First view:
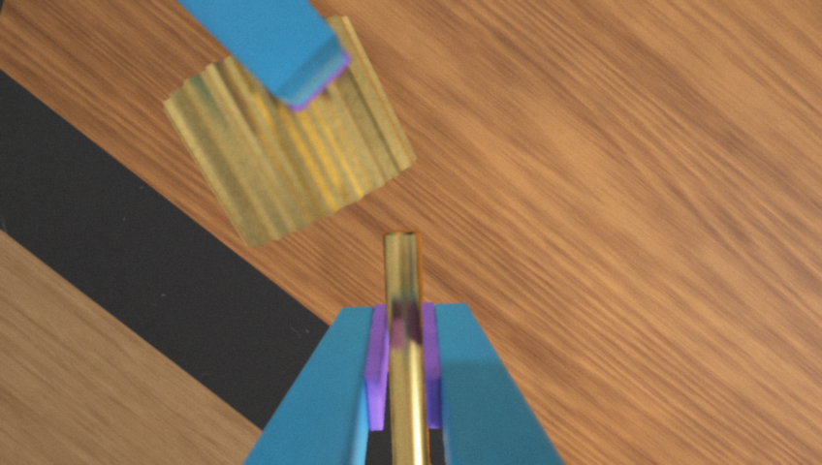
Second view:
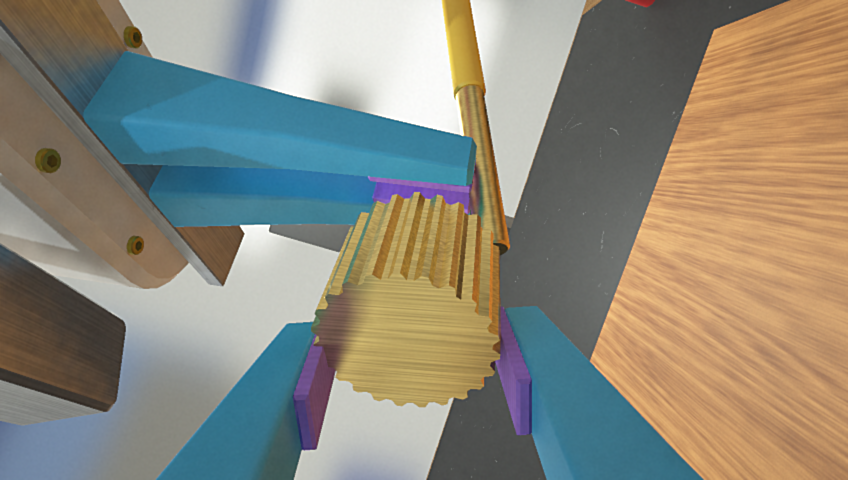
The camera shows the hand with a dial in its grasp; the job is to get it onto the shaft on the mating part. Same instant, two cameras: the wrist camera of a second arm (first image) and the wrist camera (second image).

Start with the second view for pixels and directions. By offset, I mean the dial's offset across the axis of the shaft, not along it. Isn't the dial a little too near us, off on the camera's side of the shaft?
Yes

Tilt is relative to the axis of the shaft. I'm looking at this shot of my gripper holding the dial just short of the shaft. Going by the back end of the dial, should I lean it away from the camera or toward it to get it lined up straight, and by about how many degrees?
Away from the camera, 25°

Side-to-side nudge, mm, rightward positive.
14.3 mm

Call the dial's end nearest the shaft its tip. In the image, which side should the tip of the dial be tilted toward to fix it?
Left
